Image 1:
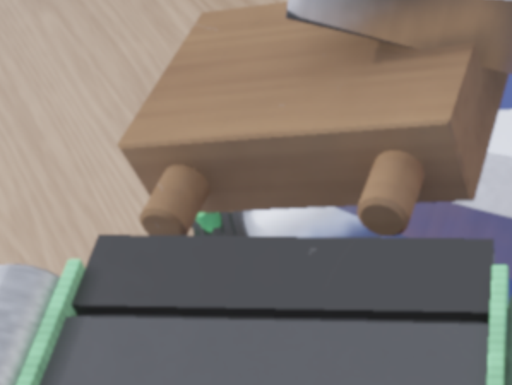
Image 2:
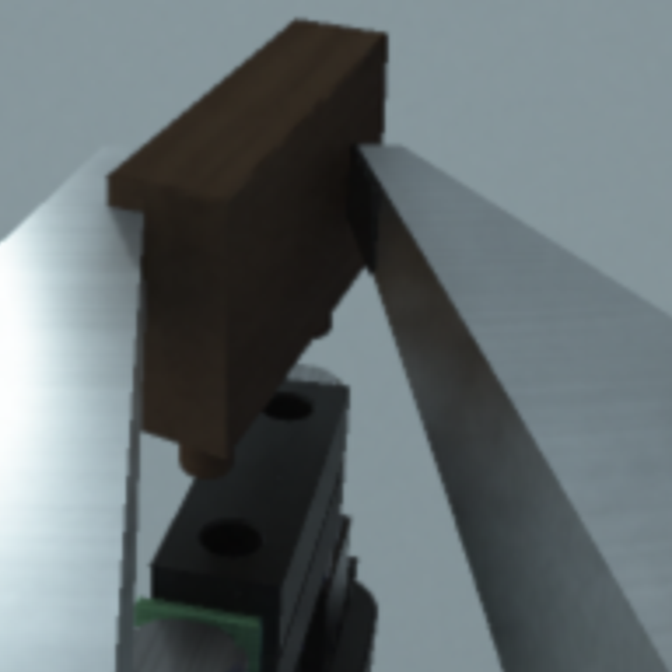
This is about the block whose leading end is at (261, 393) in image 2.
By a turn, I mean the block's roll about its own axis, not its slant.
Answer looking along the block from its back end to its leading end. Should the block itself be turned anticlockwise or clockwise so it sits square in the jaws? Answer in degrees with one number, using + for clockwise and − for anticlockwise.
-28

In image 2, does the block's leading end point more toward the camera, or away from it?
away

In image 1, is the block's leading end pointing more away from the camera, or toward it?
toward
